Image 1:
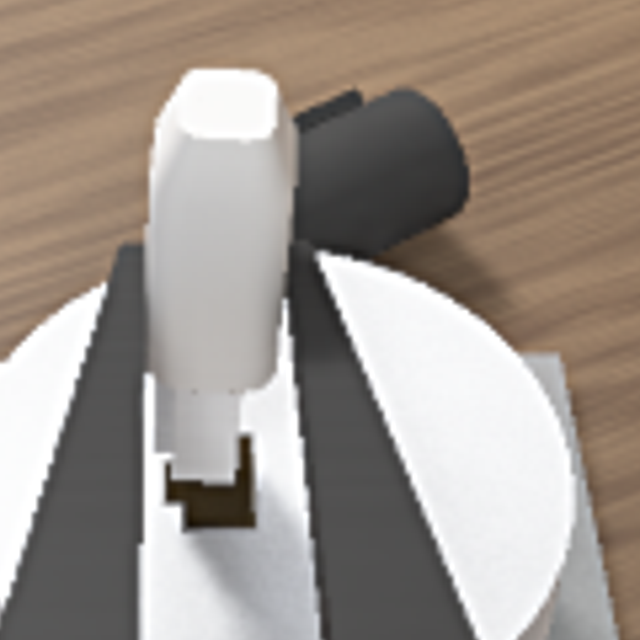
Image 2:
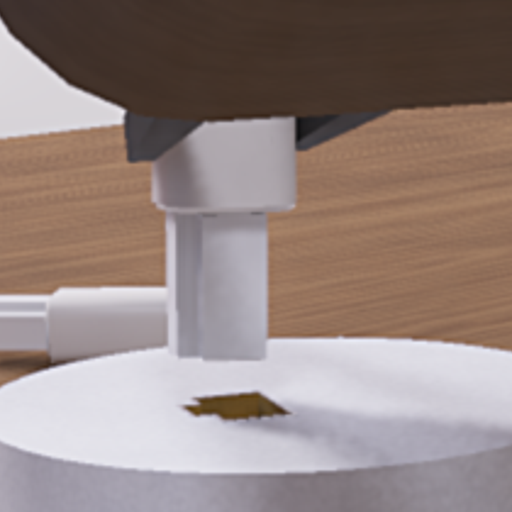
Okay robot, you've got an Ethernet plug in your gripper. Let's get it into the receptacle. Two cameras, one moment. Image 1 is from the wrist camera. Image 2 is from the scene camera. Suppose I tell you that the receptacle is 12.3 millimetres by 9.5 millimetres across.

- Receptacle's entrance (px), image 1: [219, 481]
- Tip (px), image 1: [206, 441]
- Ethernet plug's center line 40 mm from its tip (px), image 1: [224, 145]
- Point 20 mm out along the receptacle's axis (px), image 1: [220, 357]
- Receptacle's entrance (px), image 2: [241, 406]
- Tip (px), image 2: [224, 354]
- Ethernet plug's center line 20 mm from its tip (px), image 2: [222, 158]
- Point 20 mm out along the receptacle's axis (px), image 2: [235, 213]
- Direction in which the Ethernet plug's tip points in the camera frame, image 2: [0.01, 0.97, 0.23]
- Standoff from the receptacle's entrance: 5 mm
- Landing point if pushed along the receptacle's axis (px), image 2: [226, 405]
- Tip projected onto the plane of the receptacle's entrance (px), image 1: [206, 473]
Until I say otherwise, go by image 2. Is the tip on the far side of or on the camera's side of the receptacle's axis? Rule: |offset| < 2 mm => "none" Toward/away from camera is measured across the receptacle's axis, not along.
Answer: none
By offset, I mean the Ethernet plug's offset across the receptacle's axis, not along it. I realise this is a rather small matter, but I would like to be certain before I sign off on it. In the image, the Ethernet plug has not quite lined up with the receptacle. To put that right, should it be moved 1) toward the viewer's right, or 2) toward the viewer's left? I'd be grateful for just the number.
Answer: 1
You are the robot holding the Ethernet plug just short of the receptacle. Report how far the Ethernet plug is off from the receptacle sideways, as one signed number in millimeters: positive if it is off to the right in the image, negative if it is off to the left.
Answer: -2 mm
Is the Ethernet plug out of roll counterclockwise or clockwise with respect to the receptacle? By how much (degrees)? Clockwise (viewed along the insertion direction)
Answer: Clockwise, 5°
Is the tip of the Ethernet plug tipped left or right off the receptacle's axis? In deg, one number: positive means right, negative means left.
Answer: -1
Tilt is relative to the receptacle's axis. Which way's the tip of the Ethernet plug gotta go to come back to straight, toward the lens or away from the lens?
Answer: Away
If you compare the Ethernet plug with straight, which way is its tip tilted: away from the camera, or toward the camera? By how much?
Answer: Toward the camera, 4 degrees
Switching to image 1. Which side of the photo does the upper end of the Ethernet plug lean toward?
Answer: The right.
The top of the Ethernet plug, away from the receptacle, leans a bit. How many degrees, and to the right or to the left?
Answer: 2° to the right
